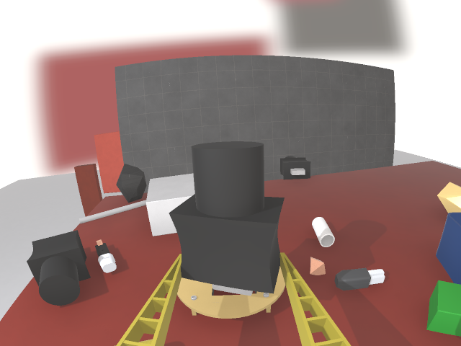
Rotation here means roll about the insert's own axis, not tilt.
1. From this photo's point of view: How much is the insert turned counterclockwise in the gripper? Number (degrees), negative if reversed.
-18
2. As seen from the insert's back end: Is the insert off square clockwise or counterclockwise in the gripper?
Clockwise
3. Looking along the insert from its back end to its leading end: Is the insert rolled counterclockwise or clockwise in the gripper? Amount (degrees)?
18° clockwise
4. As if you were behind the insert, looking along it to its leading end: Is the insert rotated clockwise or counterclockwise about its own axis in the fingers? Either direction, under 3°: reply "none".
Clockwise
